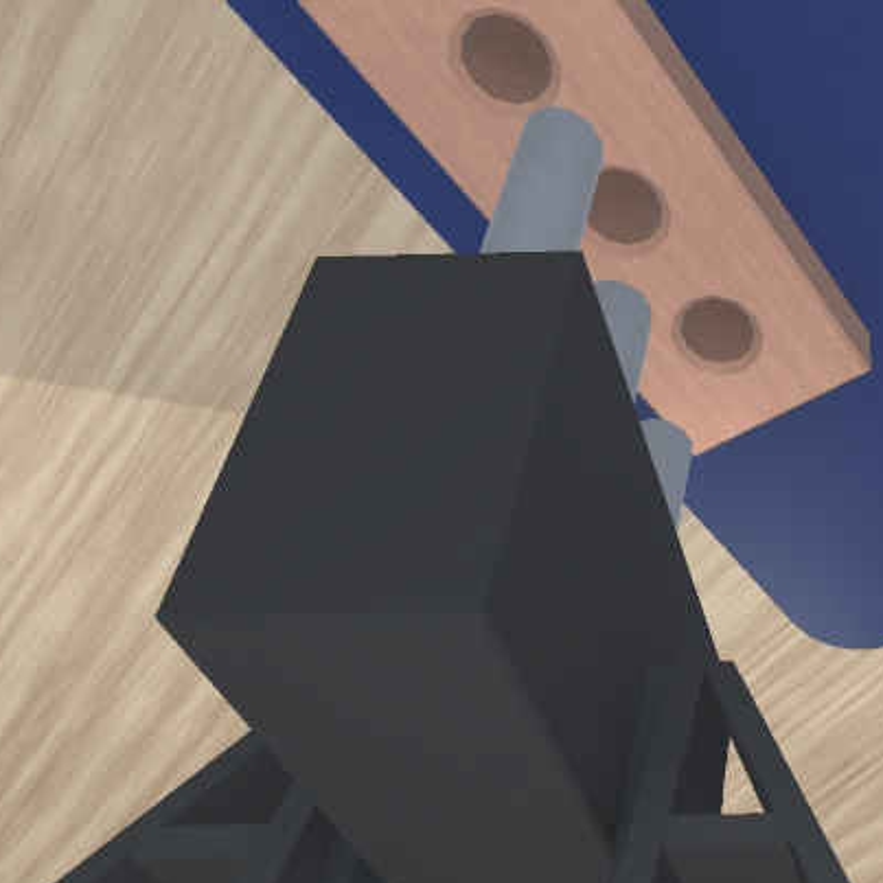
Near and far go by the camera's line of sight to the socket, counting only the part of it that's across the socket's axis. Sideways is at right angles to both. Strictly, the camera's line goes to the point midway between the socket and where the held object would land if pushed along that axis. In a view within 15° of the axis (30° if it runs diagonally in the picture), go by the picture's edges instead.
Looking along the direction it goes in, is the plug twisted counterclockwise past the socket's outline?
No.
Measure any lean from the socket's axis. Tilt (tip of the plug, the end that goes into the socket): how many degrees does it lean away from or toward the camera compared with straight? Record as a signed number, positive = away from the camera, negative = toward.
-6°
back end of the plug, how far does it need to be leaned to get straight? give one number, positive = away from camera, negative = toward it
-6°
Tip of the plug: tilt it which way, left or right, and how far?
2° to the left
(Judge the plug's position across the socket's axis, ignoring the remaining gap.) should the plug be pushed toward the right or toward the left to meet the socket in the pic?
toward the left
